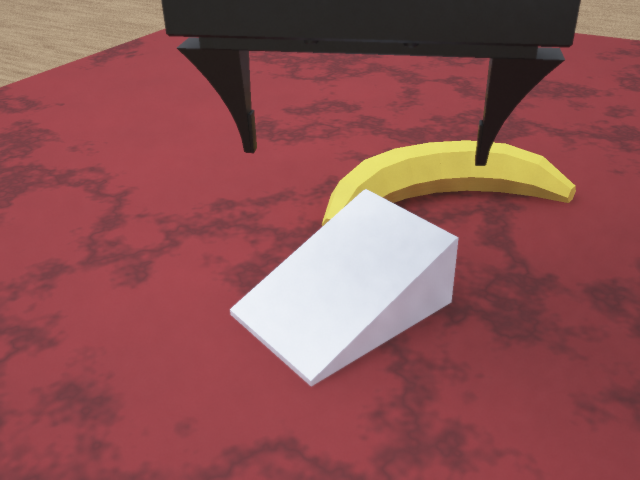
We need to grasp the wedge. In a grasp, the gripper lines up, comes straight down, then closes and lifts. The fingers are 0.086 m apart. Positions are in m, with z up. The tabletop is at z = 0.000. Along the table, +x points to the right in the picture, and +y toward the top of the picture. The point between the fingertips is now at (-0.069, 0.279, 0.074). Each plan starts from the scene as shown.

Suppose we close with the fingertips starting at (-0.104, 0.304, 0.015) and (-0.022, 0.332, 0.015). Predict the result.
A finger catches its edge, and pushes it aside.

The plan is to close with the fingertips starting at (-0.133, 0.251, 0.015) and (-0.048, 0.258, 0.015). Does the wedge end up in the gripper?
No

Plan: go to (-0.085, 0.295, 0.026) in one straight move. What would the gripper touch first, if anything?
The wedge
